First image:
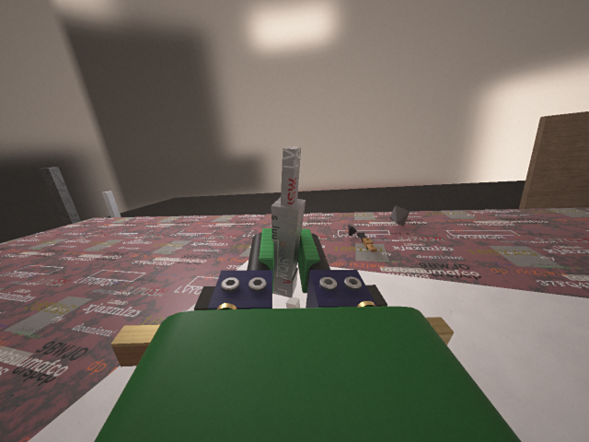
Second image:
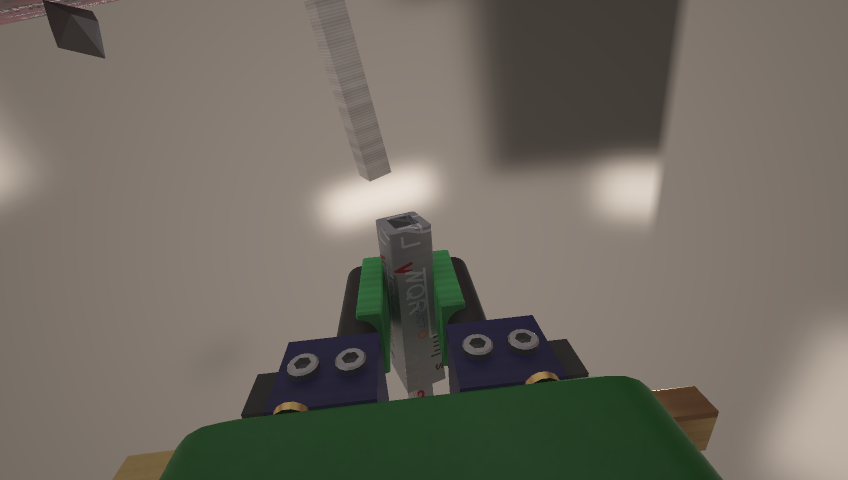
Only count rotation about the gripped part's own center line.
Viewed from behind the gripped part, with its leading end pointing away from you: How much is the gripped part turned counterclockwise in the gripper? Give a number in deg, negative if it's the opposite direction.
-19.3
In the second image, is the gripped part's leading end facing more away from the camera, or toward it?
Toward
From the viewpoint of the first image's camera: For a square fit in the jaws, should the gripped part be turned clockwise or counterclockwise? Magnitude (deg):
19.3° counterclockwise
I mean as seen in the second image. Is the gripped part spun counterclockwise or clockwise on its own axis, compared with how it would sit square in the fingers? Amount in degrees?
19.3° counterclockwise
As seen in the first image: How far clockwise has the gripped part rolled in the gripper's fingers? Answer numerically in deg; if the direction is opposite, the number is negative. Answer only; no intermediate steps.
19.3
